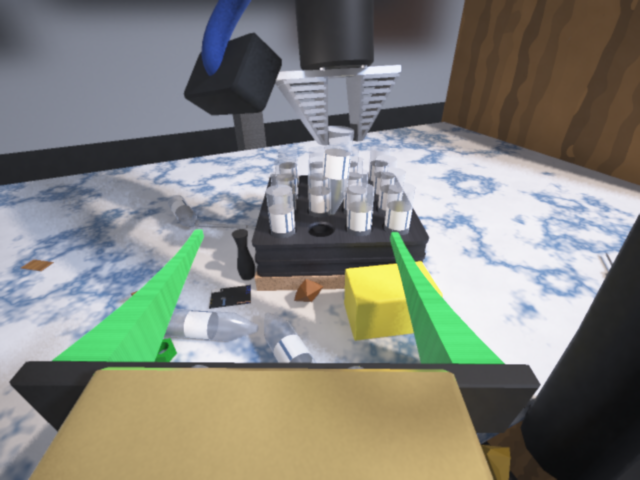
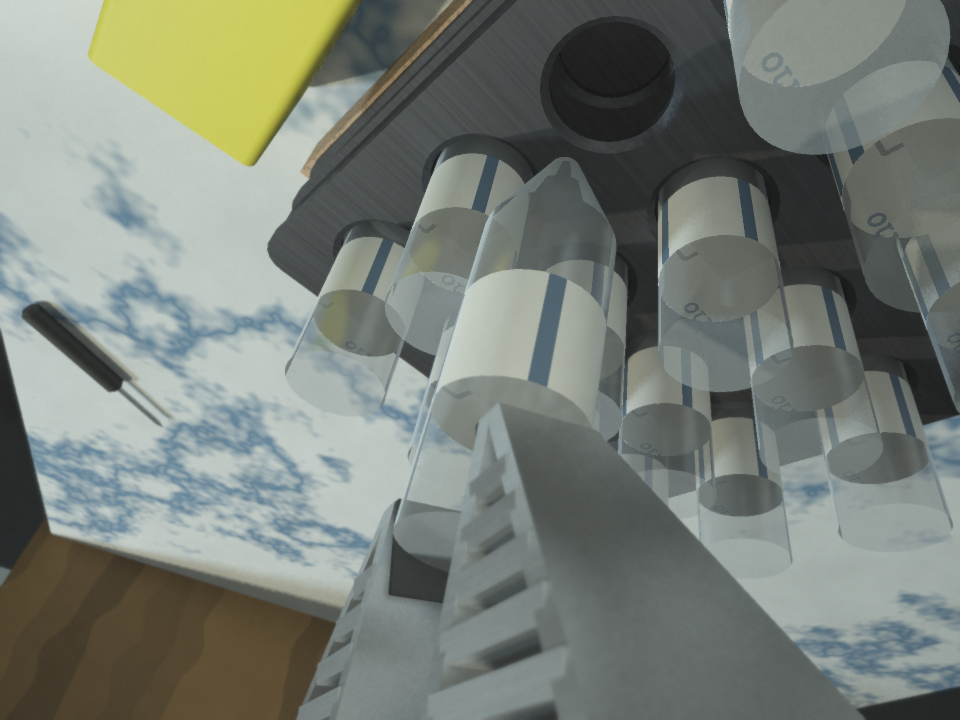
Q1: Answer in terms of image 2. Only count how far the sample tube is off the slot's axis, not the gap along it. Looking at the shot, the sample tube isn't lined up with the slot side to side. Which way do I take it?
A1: Right
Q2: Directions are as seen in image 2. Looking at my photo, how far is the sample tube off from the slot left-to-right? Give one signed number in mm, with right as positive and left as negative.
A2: -7 mm
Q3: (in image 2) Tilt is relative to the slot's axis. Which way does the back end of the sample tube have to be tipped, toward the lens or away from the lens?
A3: Toward the lens
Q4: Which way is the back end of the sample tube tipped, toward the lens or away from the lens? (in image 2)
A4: Away from the lens
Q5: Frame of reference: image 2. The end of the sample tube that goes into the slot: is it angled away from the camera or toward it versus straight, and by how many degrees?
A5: Toward the camera, 5°
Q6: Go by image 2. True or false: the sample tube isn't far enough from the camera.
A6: False
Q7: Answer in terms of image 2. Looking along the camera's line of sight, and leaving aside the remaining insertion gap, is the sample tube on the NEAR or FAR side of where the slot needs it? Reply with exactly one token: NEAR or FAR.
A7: FAR
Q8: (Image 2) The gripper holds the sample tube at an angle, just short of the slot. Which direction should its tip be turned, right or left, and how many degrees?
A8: Left, 2 degrees
